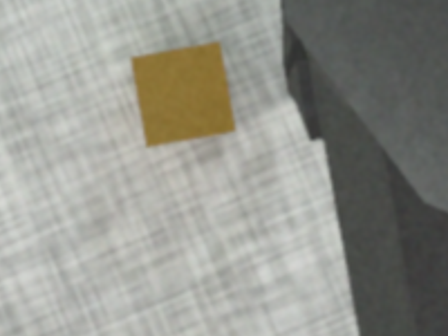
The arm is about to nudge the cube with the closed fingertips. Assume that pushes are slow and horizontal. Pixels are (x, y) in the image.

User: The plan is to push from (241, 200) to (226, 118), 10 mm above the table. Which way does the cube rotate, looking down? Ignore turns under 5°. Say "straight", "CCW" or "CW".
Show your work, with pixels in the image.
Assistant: In the image, it goes mostly up.
The center of mass is at (181, 96).
The push's line passes right of the center of mass.
Pushing up, right of the center of mass, turns it counterclockwise.
Answer: CCW
